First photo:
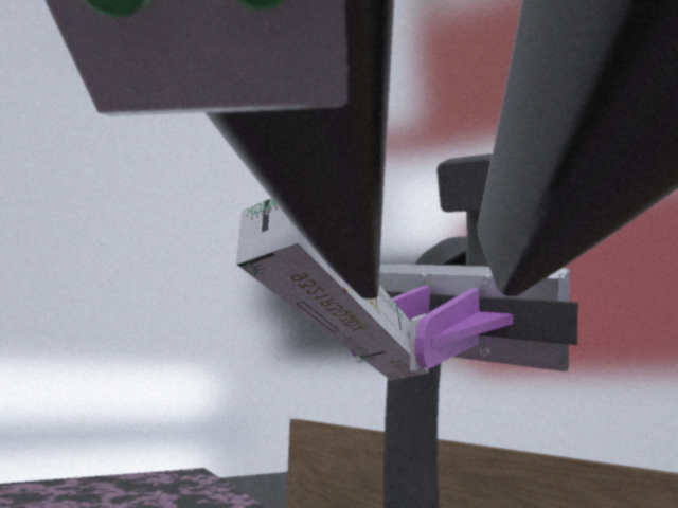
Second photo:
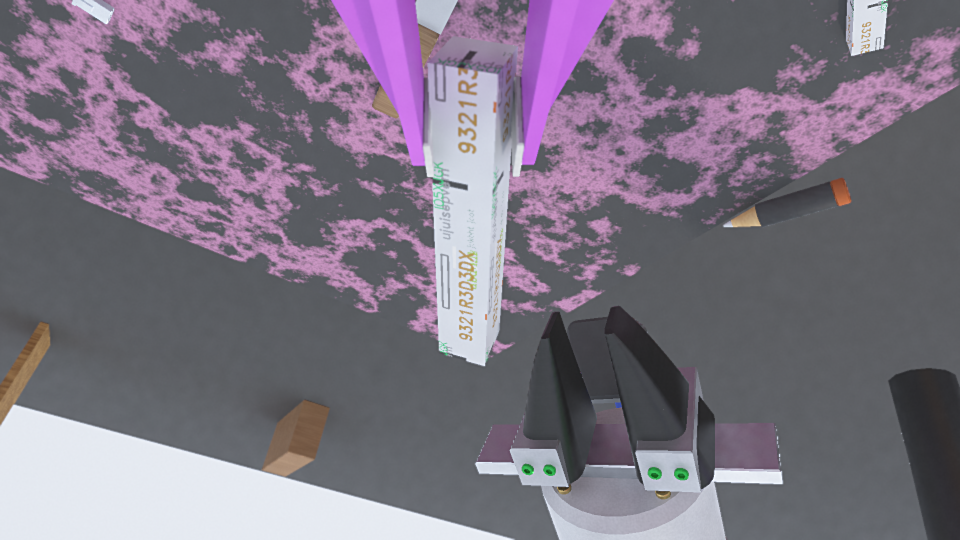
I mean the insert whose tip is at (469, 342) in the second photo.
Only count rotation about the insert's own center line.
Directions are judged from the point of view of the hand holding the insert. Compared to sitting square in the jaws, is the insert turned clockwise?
Yes

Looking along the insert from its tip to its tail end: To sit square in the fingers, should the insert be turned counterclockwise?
No

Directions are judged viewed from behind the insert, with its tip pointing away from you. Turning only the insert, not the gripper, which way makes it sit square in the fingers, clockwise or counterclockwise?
Counterclockwise
